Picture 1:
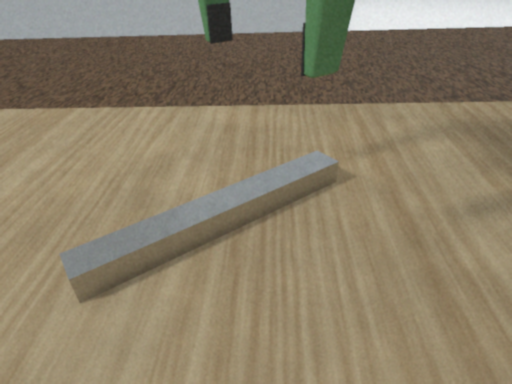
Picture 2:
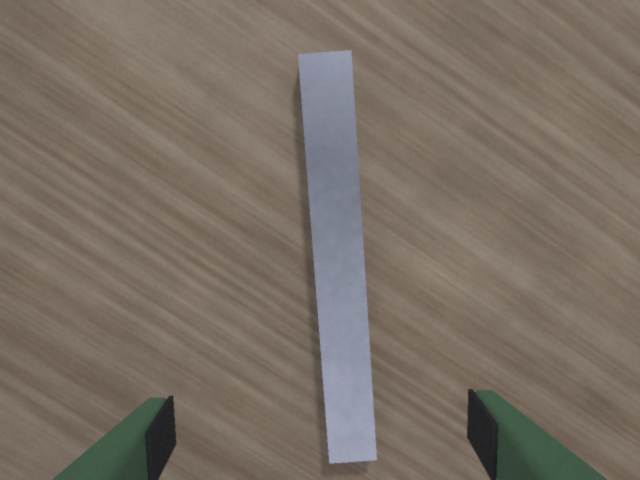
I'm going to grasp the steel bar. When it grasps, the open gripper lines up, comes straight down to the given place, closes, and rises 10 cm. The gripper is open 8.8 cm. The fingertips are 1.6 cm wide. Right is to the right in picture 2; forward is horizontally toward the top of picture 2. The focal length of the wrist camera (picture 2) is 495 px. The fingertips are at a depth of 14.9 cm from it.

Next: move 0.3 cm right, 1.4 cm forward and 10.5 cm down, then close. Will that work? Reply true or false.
true

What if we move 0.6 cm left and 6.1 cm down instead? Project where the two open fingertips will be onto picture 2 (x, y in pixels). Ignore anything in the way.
(201, 348) and (409, 343)

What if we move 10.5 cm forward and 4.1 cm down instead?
(195, 81) and (444, 76)

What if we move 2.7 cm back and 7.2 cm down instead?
(222, 397) and (416, 393)

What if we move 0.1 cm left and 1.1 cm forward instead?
(169, 386) and (464, 379)
